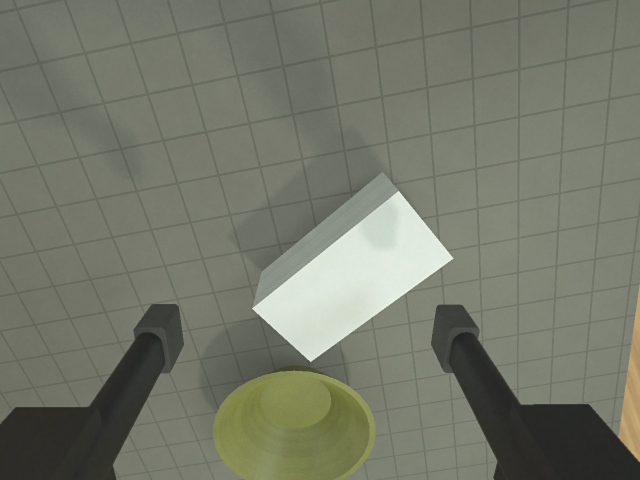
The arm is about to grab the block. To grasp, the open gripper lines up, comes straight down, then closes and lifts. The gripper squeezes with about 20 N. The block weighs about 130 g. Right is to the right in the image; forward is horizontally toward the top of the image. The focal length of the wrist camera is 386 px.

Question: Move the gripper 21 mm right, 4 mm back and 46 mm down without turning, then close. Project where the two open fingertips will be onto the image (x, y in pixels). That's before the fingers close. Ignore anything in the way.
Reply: (257, 277) and (448, 277)

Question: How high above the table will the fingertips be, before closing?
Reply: 33 mm

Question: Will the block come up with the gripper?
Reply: Yes
